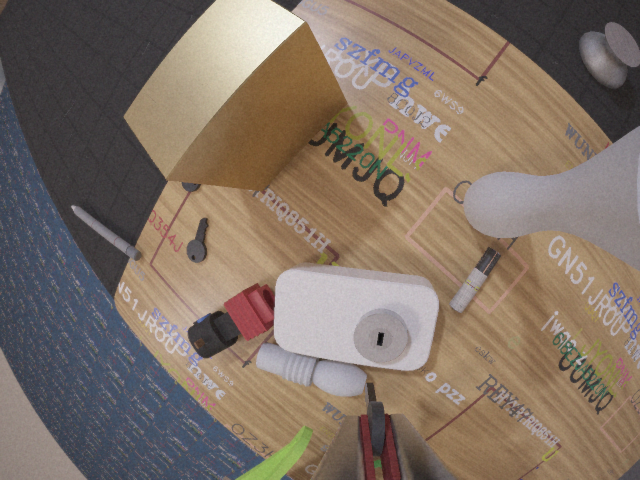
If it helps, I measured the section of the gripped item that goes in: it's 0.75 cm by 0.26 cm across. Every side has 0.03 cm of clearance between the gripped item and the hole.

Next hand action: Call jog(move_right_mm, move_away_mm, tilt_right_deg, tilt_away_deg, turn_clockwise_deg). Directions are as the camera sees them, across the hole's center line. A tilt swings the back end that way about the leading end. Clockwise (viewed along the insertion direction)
jog(1.9, 2.6, -9, 4, 3)
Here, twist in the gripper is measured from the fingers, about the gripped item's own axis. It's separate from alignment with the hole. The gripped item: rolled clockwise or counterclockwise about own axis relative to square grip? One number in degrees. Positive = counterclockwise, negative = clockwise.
-1
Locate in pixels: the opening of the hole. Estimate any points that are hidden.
(380, 339)
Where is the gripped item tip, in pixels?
(368, 386)
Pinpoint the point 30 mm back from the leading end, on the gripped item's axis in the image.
(375, 434)
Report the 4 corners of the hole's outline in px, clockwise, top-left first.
(378, 332), (384, 332), (382, 346), (376, 345)
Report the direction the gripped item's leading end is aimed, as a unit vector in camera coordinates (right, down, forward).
[0.08, -0.05, 1.00]
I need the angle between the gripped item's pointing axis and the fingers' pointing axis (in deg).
17°
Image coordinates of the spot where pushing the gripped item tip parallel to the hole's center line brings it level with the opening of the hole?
(377, 334)
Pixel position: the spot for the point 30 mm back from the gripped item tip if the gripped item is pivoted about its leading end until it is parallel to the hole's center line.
(358, 437)
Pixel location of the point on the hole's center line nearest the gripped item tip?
(372, 392)
